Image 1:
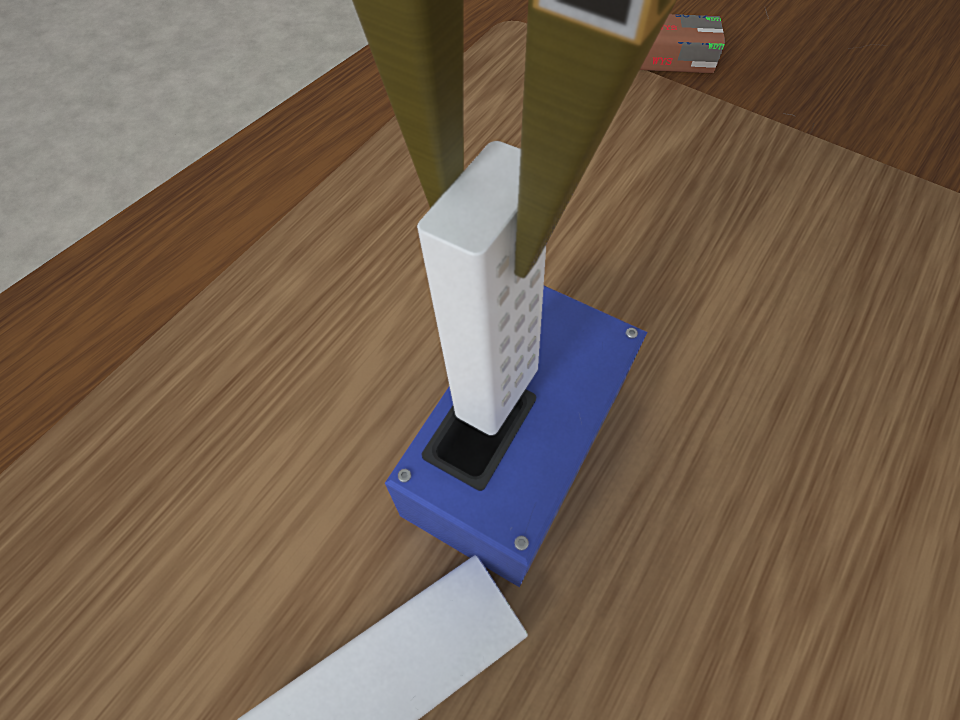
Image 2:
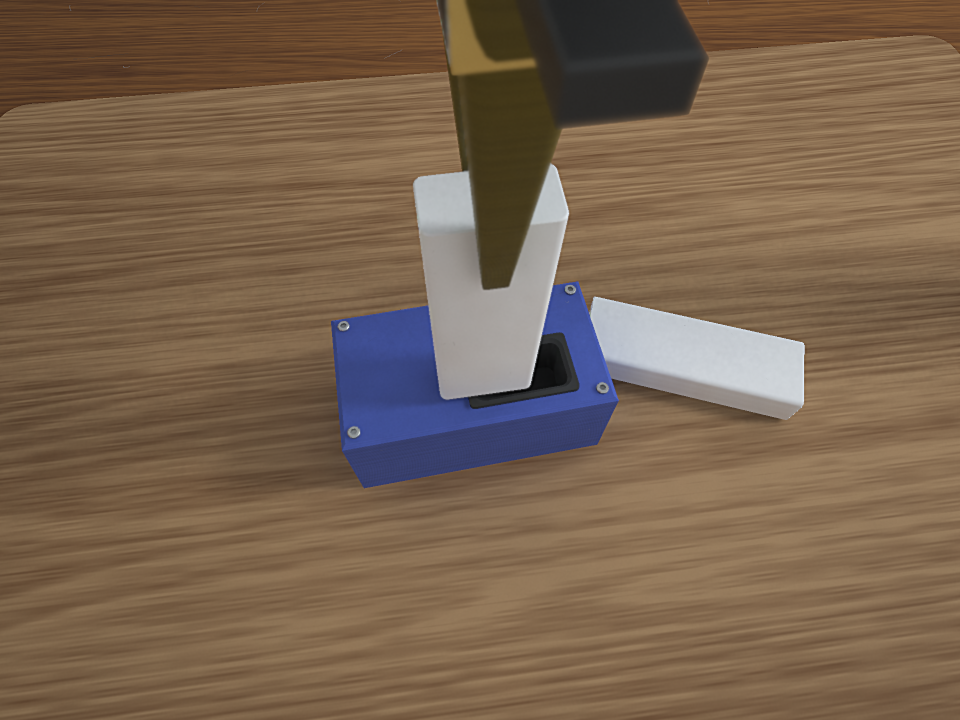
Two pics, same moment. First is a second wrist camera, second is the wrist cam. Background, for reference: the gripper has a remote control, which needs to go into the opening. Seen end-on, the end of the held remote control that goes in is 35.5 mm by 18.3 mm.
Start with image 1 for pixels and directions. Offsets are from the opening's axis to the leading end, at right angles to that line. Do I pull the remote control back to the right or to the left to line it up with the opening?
left
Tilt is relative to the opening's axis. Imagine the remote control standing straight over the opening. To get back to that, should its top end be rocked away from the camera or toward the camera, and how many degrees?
Toward the camera, 2 degrees.
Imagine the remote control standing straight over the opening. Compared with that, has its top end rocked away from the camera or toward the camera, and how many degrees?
Away from the camera, 2 degrees.
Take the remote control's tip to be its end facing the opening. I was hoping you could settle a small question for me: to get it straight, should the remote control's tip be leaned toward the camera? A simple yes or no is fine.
No
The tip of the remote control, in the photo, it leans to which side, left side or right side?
right
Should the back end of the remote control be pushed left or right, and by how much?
Right, 3°
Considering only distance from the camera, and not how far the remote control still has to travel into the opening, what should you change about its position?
Move it closer to the camera
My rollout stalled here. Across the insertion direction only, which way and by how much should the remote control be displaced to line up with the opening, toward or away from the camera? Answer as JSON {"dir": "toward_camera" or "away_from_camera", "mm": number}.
{"dir": "toward_camera", "mm": 13.5}
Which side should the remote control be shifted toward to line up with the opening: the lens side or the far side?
the lens side
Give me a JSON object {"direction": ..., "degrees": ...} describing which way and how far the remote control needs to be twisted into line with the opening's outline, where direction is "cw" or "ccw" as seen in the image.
{"direction": "ccw", "degrees": 2}
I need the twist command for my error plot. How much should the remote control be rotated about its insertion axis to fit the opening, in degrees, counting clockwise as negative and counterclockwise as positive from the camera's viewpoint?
2°
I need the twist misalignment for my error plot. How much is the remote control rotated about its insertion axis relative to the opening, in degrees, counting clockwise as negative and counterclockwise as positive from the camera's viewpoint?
-2°
